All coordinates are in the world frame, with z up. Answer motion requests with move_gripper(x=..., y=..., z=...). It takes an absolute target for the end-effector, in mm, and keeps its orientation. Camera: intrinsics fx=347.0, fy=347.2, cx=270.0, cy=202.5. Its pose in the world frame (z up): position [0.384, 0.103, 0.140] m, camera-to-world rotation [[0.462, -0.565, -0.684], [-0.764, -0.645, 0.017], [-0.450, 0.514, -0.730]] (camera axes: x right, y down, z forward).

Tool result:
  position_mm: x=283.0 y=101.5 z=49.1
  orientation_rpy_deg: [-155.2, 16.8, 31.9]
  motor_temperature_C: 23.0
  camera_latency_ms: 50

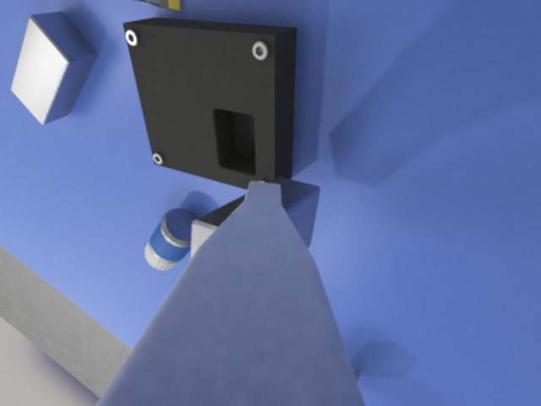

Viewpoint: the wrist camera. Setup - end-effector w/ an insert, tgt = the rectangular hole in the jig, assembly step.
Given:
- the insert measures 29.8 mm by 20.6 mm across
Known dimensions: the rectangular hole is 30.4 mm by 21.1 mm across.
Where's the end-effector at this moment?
x=283.0 y=101.5 z=49.1
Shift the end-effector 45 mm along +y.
move_gripper(x=283.0, y=146.5, z=49.1)
